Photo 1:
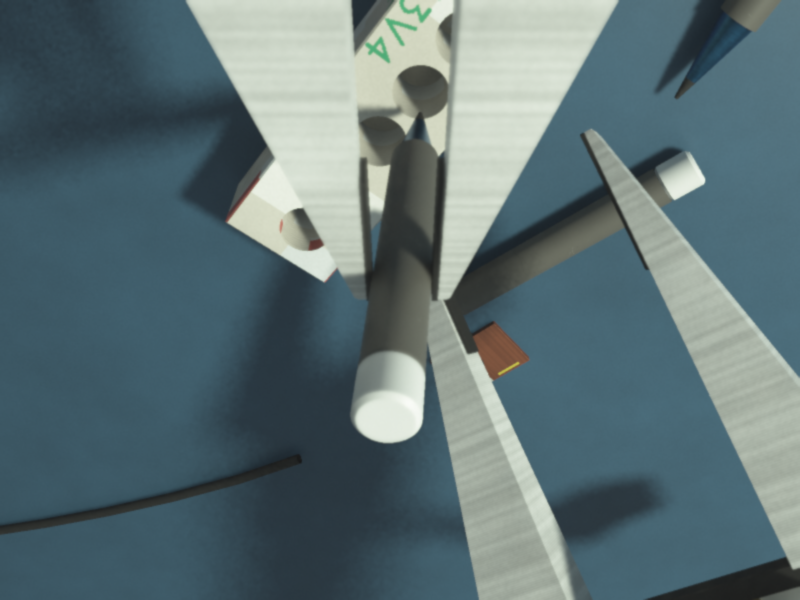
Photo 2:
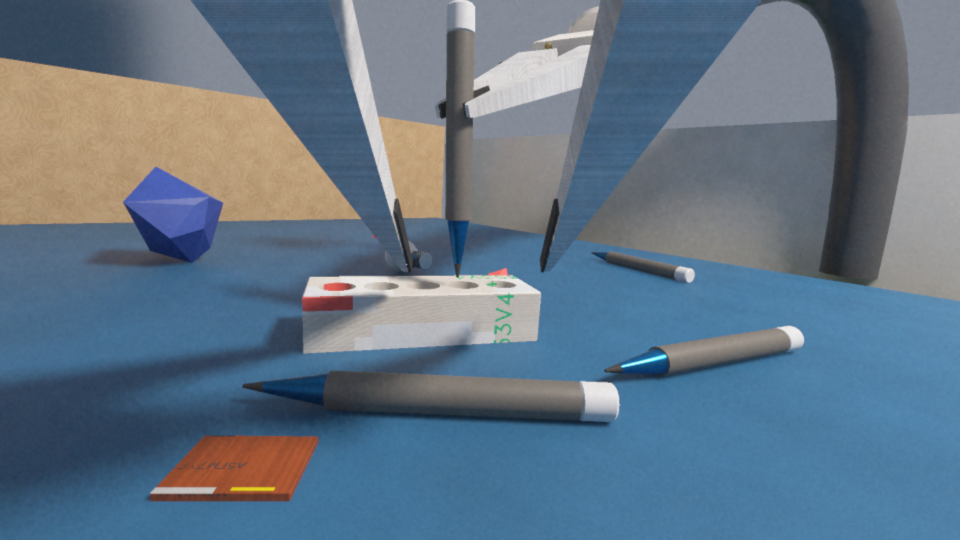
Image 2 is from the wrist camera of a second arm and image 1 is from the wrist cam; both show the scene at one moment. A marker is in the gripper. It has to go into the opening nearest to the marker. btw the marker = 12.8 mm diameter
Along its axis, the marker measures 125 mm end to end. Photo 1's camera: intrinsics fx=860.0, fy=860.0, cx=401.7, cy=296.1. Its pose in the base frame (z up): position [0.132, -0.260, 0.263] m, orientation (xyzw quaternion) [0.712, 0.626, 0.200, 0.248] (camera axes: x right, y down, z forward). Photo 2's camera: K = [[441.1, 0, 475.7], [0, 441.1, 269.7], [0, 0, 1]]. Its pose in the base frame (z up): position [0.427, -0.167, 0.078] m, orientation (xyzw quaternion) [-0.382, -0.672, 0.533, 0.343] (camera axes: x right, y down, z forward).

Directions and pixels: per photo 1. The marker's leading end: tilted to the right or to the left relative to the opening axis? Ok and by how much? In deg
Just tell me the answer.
2° right

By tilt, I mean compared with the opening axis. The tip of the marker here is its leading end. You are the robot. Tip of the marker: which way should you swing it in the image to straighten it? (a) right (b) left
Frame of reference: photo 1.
b

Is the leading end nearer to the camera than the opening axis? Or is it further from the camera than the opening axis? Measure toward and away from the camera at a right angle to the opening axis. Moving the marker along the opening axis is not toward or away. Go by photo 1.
further

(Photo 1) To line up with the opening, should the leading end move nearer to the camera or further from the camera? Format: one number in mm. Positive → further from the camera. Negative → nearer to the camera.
-4.6
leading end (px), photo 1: x=420, y=113
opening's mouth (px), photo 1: x=420, y=92
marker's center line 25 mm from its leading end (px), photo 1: x=415, y=154
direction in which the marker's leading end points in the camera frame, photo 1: [0.07, -0.60, 0.79]
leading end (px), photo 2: x=457, y=277
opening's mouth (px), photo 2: x=462, y=284
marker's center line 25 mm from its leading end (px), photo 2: x=458, y=227
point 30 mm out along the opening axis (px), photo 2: x=465, y=226
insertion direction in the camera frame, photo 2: [-0.05, 0.98, 0.20]
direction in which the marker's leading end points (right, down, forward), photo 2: [-0.02, 0.98, 0.18]
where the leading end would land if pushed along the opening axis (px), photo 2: x=457, y=286
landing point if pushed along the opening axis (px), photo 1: x=420, y=107

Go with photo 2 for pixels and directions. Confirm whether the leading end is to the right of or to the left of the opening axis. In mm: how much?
2.8 mm left

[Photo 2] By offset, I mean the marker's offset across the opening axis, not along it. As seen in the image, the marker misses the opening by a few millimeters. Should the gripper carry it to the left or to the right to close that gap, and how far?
To the right, 2.8 mm

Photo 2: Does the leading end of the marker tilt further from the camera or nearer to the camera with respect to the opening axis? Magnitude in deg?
1° nearer
